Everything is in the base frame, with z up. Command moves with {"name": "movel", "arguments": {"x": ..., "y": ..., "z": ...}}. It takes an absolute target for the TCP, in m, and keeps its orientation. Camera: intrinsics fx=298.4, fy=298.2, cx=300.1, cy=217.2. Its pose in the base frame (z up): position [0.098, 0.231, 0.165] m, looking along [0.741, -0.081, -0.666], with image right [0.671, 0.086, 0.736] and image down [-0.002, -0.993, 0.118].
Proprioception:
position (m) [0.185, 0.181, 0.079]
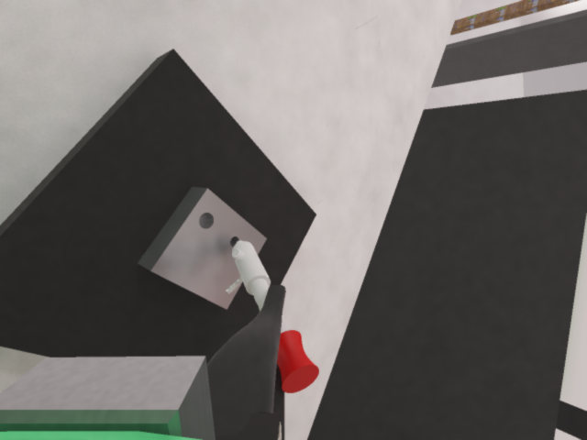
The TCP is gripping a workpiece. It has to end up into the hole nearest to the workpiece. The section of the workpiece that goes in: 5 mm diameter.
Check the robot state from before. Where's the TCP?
[0.185, 0.181, 0.079]

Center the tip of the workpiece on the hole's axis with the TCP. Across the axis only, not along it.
{"name": "movel", "arguments": {"x": 0.184, "y": 0.182, "z": 0.079}}
